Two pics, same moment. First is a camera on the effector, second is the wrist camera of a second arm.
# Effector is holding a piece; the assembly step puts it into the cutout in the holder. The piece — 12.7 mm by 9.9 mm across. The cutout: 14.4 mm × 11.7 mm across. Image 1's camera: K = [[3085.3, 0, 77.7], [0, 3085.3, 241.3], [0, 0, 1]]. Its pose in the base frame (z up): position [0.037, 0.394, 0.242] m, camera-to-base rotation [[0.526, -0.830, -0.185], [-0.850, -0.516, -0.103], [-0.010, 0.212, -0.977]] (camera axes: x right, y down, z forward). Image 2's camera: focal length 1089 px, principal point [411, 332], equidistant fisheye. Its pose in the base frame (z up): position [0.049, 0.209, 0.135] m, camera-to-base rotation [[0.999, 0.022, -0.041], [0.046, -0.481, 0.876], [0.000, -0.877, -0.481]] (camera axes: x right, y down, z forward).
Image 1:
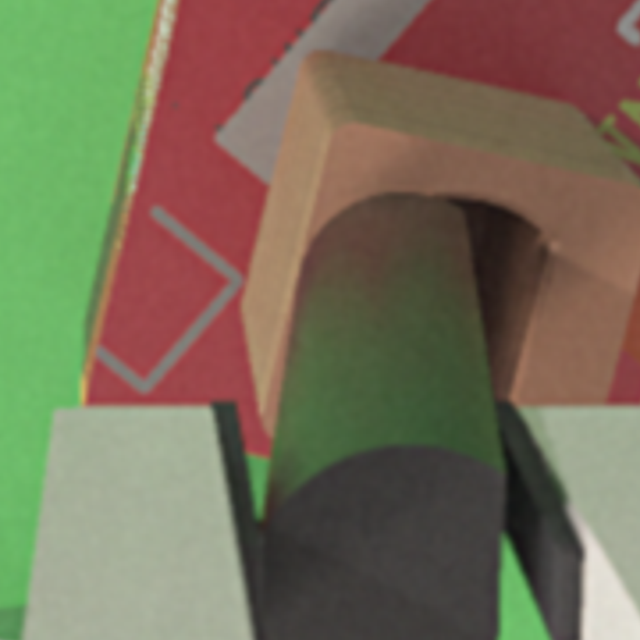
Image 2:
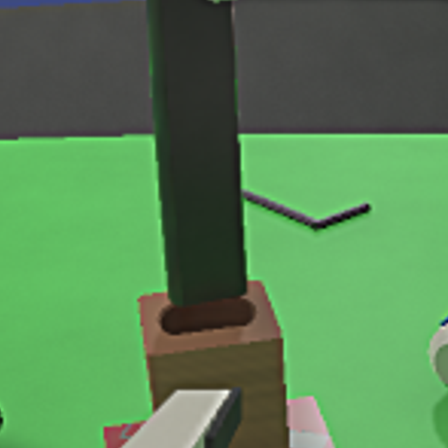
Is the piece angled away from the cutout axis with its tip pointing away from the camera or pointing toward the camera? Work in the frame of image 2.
toward
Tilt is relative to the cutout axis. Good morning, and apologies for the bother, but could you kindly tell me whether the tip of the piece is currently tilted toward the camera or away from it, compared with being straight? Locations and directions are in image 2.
Toward
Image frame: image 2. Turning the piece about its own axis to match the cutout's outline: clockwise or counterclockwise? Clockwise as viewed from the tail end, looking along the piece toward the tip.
clockwise
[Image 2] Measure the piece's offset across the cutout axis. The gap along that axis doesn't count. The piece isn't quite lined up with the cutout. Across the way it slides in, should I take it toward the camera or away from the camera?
toward
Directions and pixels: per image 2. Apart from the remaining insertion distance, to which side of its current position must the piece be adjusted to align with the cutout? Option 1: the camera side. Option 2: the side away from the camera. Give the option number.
1
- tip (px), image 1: [401, 295]
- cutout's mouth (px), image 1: [457, 315]
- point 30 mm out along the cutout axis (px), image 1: [522, 452]
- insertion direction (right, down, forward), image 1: [0.01, -0.21, 0.98]
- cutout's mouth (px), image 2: [206, 315]
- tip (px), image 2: [208, 293]
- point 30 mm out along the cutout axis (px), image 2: [190, 127]
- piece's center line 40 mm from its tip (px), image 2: [191, 35]
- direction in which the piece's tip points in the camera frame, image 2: [0.01, 0.92, 0.39]
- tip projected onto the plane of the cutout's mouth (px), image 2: [209, 303]
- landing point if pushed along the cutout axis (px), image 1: [398, 288]
